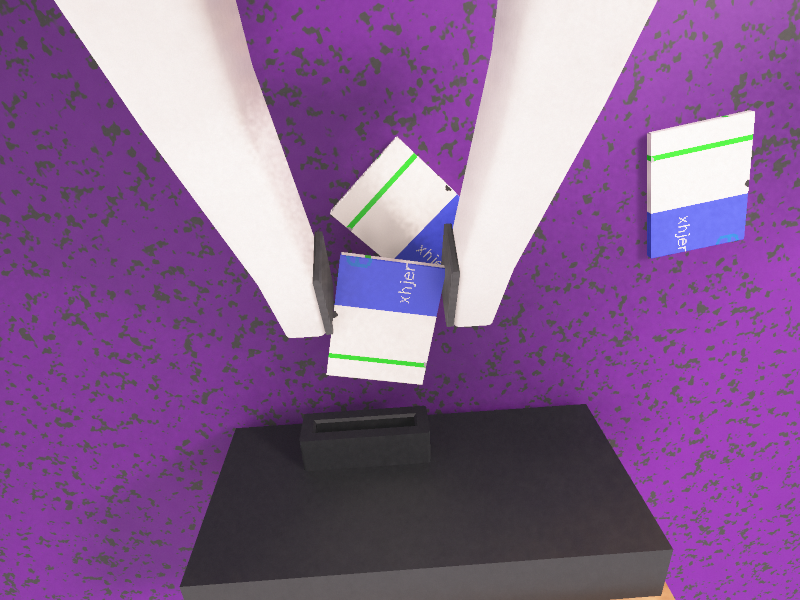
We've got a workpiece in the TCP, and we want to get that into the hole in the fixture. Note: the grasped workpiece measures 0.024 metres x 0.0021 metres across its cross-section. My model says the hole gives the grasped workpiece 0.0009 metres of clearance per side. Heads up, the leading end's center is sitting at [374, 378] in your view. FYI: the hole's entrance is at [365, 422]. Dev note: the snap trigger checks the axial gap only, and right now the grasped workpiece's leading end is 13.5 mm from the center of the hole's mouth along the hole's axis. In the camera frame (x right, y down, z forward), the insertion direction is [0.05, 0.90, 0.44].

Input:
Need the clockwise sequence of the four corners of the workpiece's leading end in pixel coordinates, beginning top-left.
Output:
[327, 370], [421, 380], [422, 385], [326, 375]
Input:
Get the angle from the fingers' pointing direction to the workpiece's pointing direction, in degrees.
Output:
31°
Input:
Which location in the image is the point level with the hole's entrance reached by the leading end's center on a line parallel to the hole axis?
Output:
[378, 420]
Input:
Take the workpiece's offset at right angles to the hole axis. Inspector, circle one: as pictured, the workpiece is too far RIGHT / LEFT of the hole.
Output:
Right
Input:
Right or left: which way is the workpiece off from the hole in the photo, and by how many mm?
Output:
Right, 3.5 mm
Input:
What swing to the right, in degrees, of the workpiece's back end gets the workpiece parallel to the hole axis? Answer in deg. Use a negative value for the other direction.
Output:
-12
